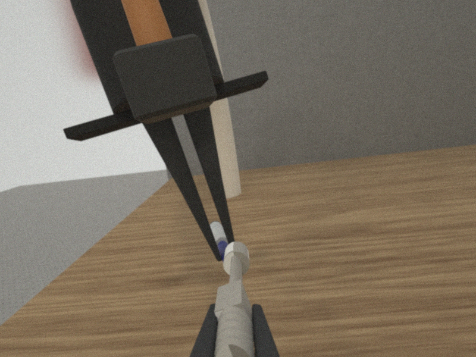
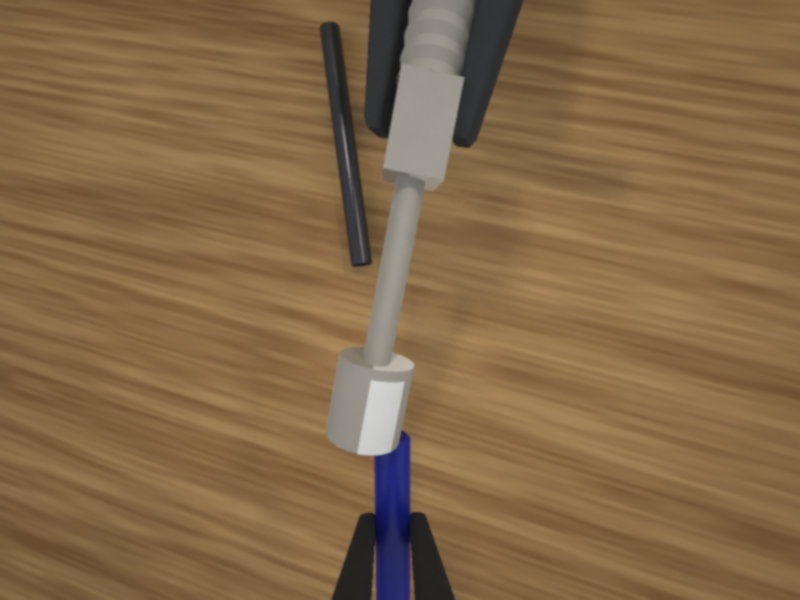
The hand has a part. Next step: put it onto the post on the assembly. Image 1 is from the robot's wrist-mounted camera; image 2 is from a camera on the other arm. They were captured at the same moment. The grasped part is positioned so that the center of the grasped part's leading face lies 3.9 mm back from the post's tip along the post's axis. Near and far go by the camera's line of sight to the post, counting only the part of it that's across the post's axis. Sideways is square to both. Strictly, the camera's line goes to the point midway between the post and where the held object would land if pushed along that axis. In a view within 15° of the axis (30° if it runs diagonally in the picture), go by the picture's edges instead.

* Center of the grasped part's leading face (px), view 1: [236, 252]
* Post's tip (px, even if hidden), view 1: [231, 266]
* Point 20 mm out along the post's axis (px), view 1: [236, 280]
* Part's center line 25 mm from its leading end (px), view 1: [236, 273]
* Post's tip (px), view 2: [392, 435]
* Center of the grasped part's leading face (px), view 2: [362, 437]
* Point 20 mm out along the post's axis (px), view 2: [391, 340]
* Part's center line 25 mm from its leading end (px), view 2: [387, 304]
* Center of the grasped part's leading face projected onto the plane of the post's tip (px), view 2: [362, 456]
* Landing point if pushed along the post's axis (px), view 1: [235, 250]
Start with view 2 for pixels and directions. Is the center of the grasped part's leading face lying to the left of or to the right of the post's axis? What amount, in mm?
5.8 mm left
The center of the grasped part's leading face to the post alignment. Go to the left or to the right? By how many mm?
5.8 mm right
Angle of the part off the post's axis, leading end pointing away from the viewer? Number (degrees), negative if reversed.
-1
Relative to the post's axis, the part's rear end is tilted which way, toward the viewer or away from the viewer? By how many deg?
1 degree away
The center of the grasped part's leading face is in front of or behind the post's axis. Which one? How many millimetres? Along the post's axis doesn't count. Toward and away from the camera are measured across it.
7.8 mm in front
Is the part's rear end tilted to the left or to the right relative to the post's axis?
Right
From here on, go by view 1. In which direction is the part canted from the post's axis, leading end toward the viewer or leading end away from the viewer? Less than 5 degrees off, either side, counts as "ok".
ok
